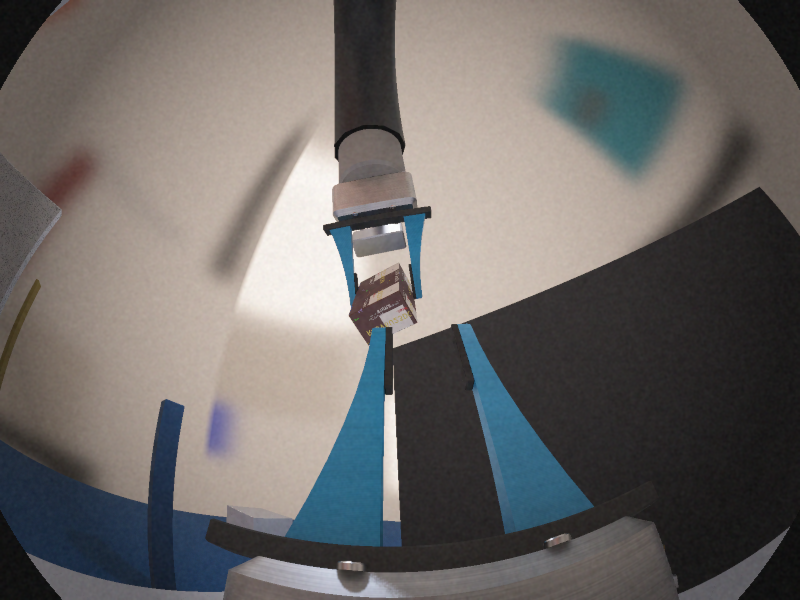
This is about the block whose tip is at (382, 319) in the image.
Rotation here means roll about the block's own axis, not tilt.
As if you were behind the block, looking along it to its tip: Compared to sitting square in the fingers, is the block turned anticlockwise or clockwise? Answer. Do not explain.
Clockwise

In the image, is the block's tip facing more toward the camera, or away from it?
Toward

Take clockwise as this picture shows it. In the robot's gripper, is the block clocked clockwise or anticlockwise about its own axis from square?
Anticlockwise
